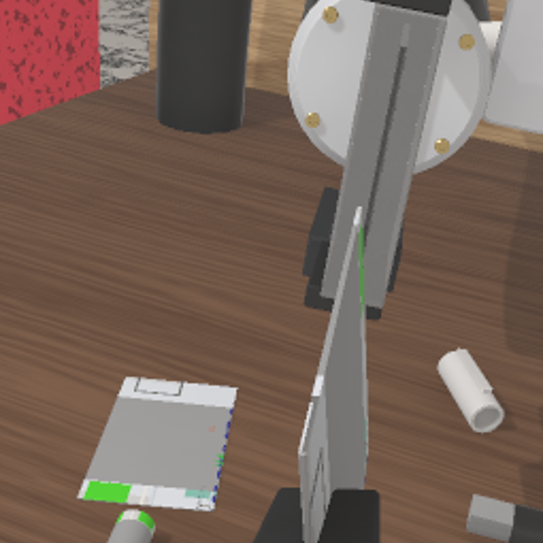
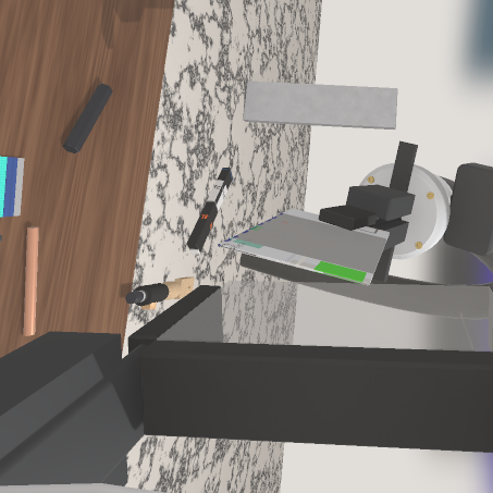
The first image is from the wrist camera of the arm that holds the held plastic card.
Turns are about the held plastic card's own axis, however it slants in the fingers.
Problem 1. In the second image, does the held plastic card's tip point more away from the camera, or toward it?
Toward
